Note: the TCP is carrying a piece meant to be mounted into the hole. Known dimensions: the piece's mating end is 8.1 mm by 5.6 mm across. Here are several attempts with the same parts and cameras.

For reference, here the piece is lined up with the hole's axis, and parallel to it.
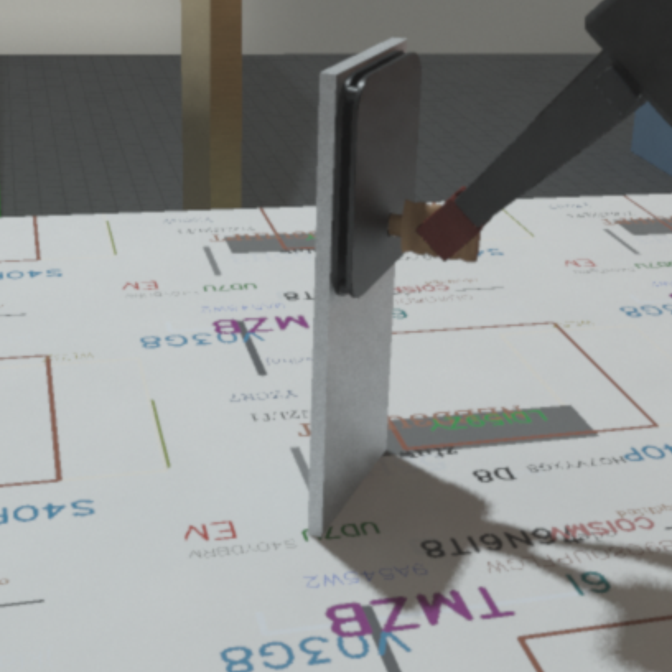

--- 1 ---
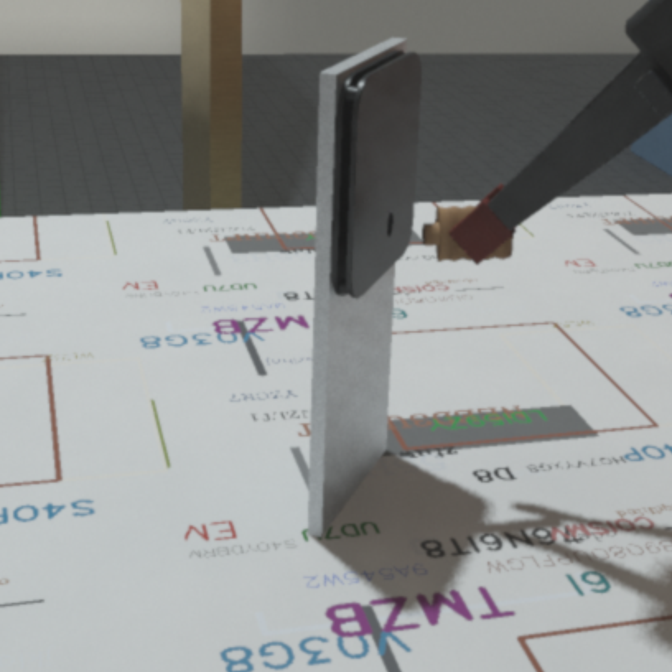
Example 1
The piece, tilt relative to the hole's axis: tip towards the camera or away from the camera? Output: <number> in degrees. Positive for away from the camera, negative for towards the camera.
-31
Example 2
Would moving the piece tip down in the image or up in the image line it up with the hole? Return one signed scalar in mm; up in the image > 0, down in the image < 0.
1.9
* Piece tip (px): x=423, y=234
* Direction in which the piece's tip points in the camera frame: [-0.96, 0.05, -0.26]
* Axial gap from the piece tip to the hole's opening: 12.5 mm

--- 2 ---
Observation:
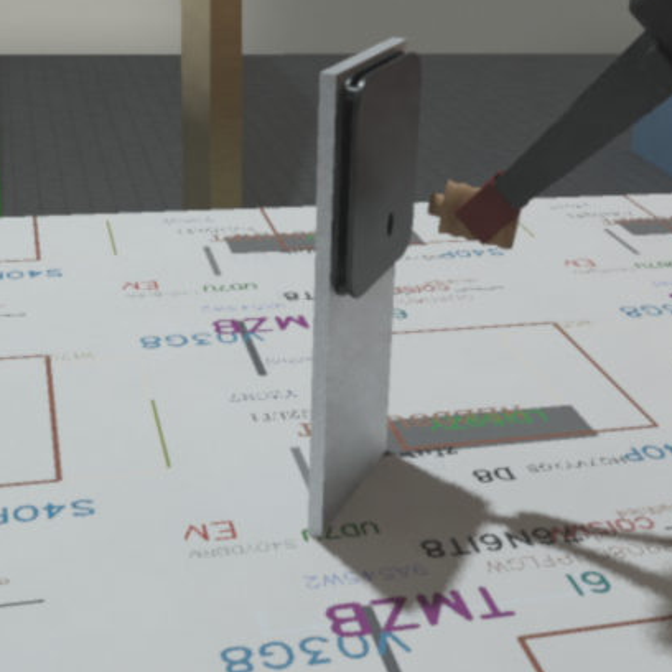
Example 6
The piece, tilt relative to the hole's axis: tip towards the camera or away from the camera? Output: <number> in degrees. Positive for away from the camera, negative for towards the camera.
-2
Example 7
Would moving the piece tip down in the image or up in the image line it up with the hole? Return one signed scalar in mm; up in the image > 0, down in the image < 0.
-9.2
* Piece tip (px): x=430, y=203
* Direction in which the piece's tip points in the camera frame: [-0.95, -0.25, 0.21]
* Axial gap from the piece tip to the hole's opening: 10.9 mm

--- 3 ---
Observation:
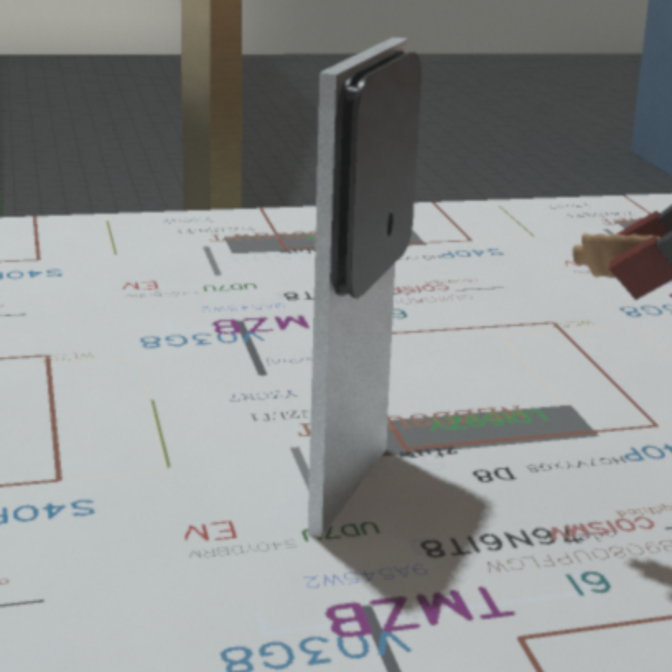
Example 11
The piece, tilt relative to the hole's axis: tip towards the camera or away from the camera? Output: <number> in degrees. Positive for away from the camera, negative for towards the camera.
17
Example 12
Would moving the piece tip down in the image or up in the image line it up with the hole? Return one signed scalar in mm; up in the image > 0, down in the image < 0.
1.0
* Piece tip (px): x=576, y=254
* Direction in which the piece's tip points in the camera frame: [-0.85, -0.07, 0.53]
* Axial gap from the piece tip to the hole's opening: 66.3 mm

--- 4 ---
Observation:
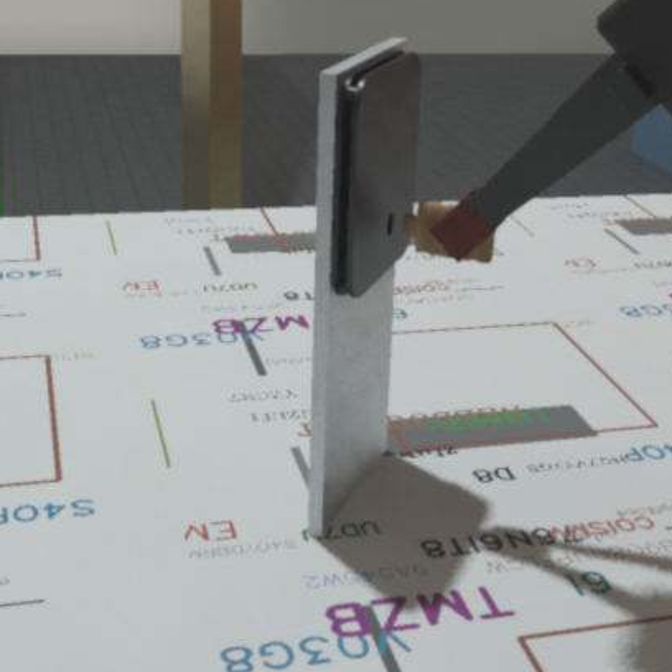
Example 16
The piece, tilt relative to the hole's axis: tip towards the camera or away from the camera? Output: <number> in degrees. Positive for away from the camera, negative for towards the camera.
1
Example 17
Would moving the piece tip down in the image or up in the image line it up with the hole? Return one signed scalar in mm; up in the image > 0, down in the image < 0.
-0.7
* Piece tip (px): x=404, y=224
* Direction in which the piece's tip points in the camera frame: [-0.95, -0.16, 0.28]
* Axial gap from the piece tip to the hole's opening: 5.5 mm

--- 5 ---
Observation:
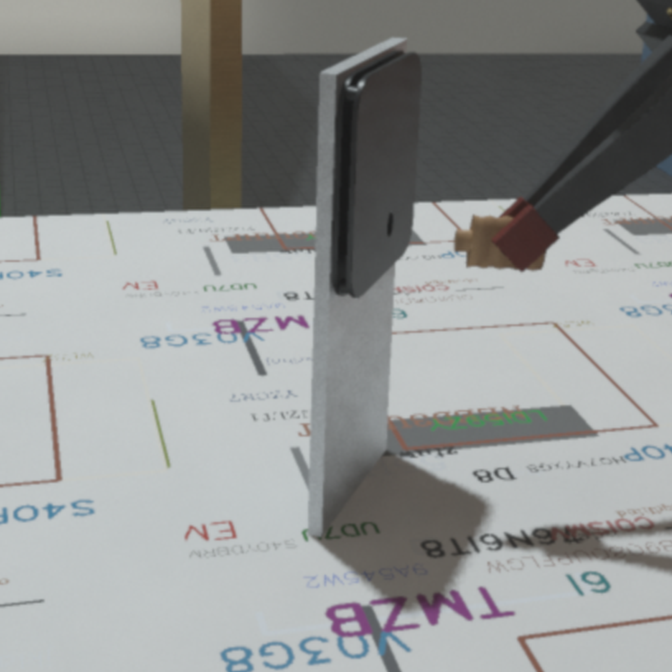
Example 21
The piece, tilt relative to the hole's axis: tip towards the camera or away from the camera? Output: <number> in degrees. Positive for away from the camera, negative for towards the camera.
-26
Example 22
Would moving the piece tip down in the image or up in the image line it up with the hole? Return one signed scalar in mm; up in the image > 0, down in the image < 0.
2.3
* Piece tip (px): x=455, y=240
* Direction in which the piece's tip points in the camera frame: [-0.98, -0.04, -0.19]
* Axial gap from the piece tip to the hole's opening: 25.0 mm

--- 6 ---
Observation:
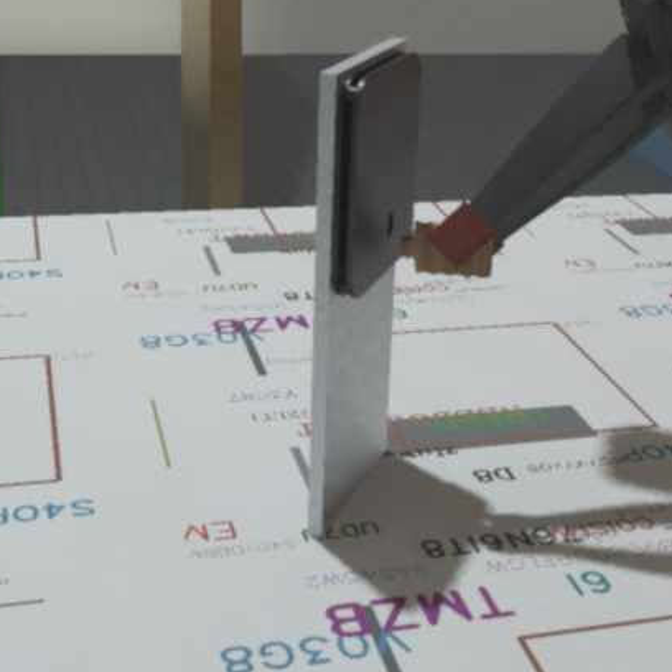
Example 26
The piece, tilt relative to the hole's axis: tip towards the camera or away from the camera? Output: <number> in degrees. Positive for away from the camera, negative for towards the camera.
1
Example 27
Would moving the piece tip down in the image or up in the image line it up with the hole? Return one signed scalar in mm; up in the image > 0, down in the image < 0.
7.0
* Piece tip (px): x=402, y=246
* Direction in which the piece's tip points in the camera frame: [-0.96, -0.08, 0.27]
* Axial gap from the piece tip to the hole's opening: 4.4 mm

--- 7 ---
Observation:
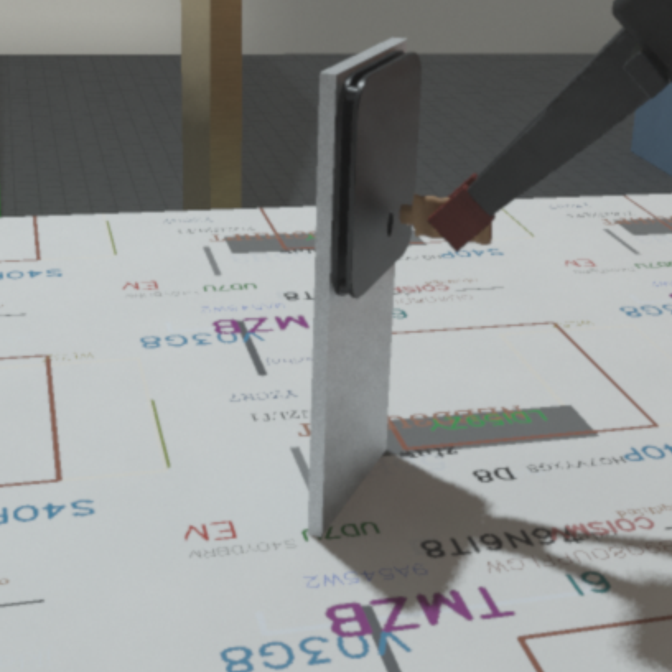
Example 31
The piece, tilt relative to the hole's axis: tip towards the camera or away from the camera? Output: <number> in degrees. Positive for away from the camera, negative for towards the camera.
-3
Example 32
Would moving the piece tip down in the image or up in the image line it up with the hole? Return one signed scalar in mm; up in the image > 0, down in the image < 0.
-4.2
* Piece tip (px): x=401, y=213
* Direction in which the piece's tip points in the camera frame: [-0.97, -0.14, 0.20]
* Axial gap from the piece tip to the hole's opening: 3.2 mm
